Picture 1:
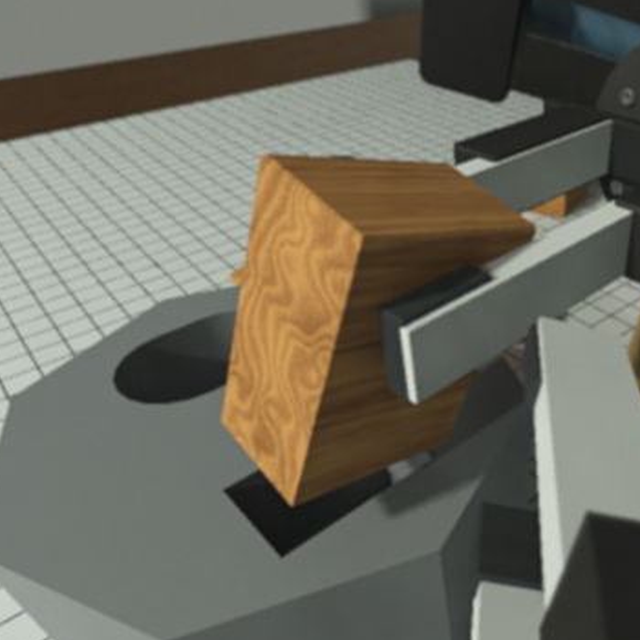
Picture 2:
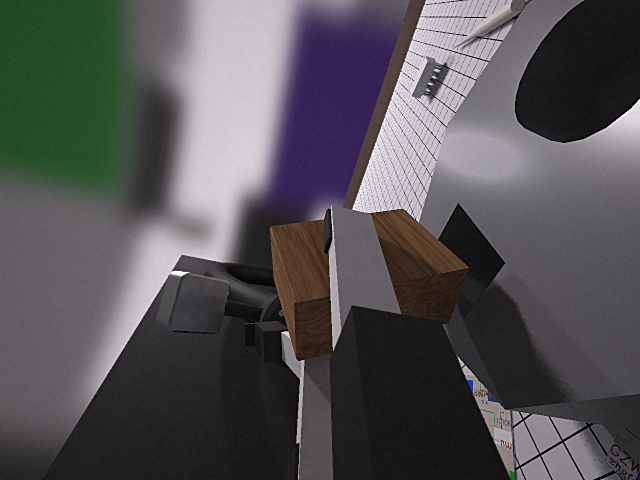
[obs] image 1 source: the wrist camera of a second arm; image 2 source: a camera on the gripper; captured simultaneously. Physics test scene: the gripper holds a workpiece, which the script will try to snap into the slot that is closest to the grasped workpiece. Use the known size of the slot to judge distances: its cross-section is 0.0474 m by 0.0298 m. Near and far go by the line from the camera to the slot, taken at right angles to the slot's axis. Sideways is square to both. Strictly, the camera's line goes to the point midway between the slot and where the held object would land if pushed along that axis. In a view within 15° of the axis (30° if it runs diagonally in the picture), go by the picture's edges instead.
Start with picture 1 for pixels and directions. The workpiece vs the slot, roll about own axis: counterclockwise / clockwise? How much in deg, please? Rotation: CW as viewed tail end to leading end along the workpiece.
2 deg counterclockwise

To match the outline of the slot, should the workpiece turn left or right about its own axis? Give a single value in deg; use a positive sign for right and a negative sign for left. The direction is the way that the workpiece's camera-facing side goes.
-2

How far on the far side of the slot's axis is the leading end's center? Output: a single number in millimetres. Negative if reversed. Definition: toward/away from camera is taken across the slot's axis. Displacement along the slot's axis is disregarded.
-3.5

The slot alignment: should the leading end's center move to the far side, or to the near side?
far side

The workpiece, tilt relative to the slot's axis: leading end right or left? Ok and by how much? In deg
21 deg left

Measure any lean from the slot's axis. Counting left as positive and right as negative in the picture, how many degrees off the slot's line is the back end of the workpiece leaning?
-21°
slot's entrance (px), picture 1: (332, 472)
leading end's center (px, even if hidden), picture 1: (341, 434)
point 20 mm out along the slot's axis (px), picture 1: (317, 416)
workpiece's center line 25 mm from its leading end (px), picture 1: (365, 355)
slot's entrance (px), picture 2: (461, 255)
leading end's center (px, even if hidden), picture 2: (425, 261)
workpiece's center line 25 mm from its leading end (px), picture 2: (374, 270)
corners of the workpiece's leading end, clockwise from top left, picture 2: (404, 210), (469, 267), (449, 320), (395, 256)
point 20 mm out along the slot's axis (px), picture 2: (419, 246)
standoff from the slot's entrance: 15.5 mm
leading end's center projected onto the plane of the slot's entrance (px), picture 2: (457, 268)
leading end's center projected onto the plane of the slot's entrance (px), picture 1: (351, 476)

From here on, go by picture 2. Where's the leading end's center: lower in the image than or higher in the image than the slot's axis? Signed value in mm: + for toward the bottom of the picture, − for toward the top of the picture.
5.6

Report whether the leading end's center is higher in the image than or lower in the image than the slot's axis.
lower
